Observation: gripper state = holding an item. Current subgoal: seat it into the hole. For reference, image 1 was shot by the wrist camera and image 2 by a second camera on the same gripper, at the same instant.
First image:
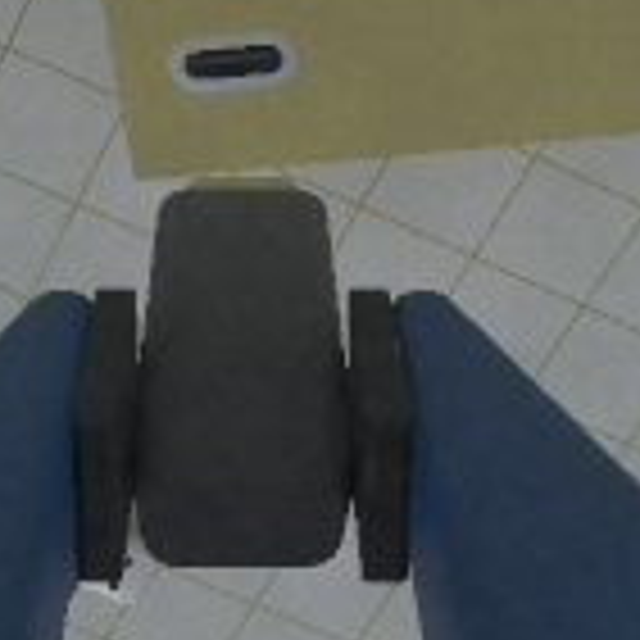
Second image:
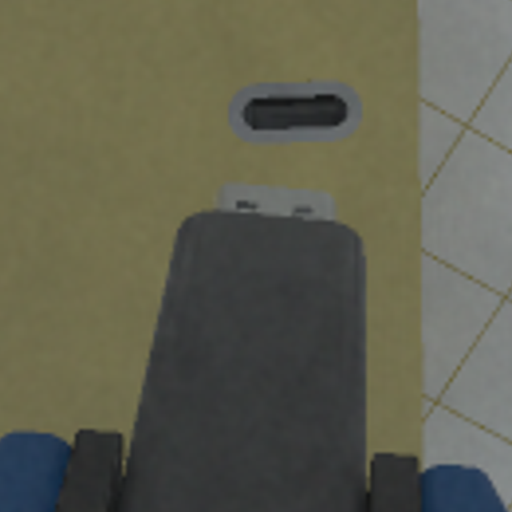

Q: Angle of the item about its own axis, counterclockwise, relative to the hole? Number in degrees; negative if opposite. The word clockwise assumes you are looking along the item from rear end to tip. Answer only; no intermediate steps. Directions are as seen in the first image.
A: -7
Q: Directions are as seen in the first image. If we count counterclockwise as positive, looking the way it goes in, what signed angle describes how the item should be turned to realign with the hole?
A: 7°
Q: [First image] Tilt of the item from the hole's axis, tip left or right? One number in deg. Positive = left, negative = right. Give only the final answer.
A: 2
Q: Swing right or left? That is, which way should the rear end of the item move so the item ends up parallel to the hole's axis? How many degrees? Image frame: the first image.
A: 2° left
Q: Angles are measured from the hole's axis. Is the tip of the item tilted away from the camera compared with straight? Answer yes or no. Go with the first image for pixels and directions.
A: yes
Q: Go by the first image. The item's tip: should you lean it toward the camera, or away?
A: toward
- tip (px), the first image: (242, 191)
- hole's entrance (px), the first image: (232, 62)
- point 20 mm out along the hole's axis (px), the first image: (217, 172)
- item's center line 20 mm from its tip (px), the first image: (242, 297)
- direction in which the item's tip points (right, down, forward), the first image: [0.00, -0.33, 0.94]
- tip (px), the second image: (275, 201)
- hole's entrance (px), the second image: (295, 112)
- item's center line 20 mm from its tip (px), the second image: (258, 365)
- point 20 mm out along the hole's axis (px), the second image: (304, 191)
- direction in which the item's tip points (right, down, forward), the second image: [-0.06, -0.36, 0.93]
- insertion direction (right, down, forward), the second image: [-0.13, -0.22, 0.97]
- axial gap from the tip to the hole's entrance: 0.0227 m
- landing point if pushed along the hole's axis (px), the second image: (270, 109)
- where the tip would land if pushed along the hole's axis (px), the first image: (257, 63)
